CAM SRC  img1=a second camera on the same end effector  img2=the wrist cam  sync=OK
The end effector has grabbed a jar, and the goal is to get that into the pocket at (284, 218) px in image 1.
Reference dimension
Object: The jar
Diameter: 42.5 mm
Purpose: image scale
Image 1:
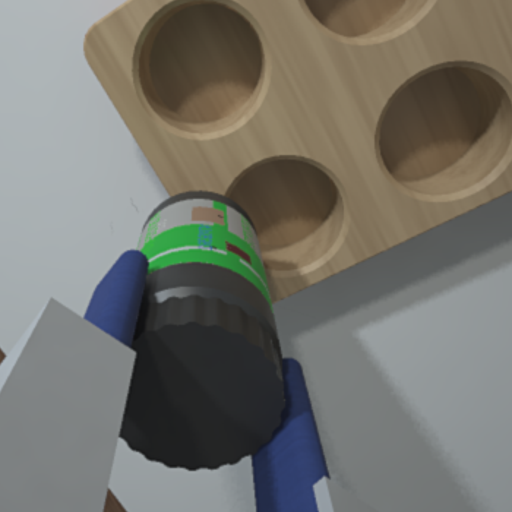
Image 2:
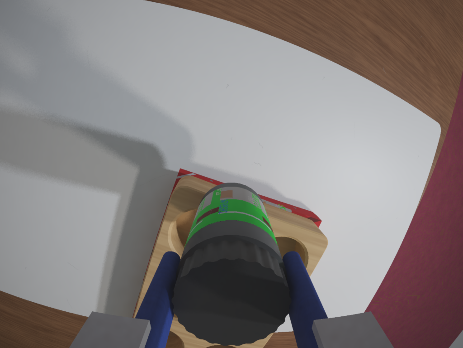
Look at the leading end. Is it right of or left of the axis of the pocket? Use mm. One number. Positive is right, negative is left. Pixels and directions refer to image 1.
-31.5
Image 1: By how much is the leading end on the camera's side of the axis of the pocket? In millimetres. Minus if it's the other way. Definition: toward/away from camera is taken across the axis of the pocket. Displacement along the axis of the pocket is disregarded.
-4.0
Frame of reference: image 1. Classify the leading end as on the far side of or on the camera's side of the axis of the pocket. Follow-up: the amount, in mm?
4.0 mm to the far side
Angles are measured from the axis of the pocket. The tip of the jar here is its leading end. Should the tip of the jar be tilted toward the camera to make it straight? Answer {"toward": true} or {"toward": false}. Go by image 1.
{"toward": false}
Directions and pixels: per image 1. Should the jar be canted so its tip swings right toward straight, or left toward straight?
Right
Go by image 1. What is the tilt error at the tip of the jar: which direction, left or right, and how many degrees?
Left, 2°
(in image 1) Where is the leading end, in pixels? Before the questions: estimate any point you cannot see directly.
(198, 244)
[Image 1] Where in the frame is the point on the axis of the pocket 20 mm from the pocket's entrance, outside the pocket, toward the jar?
(288, 237)
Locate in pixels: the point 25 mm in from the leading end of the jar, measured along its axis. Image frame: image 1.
(197, 275)
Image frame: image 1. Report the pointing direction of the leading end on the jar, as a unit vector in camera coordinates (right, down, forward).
[0.07, -0.40, 0.91]
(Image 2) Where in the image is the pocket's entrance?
(201, 238)
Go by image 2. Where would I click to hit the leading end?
(231, 214)
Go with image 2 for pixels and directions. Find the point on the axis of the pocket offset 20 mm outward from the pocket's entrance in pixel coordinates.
(199, 252)
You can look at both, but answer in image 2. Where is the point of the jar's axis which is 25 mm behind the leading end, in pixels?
(231, 230)
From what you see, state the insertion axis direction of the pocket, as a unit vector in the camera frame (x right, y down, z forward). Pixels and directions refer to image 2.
[-0.05, -0.22, 0.97]
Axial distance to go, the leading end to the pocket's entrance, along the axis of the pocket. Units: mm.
13.1 mm
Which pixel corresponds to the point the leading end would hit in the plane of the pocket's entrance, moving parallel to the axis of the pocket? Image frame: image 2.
(230, 207)
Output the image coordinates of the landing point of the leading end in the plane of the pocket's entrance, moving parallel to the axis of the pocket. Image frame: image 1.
(200, 232)
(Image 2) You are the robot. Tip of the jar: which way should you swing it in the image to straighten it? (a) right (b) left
b
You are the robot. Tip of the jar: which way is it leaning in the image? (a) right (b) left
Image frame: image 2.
a
